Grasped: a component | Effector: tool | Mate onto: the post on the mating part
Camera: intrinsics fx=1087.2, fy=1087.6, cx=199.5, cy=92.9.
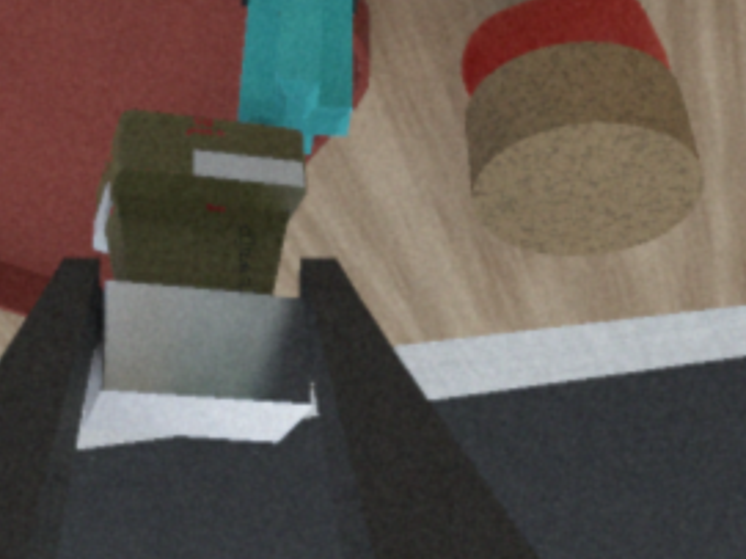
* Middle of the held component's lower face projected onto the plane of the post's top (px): [198, 140]
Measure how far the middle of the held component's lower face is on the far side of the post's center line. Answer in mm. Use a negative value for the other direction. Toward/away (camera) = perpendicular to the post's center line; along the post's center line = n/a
6.2
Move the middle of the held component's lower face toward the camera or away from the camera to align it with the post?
Toward
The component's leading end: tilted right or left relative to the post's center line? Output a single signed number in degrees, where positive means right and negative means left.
-6
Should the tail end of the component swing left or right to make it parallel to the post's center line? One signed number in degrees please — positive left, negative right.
6
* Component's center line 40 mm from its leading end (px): [195, 389]
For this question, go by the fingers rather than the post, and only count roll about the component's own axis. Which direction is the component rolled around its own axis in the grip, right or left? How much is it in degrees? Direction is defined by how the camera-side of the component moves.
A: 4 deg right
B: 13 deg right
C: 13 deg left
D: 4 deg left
B
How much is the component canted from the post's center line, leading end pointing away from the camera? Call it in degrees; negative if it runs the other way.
-8
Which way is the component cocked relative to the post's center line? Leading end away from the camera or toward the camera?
Toward
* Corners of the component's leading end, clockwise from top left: [122, 106], [307, 128], [258, 212], [95, 195]
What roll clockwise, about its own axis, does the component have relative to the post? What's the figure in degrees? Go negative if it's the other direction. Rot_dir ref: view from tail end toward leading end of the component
13
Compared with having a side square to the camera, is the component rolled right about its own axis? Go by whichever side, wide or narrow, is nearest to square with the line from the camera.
Yes
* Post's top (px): [293, 126]
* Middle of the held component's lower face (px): [195, 163]
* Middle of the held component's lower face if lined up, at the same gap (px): [292, 150]
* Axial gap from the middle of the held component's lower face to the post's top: 5.3 mm
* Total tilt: 10 deg
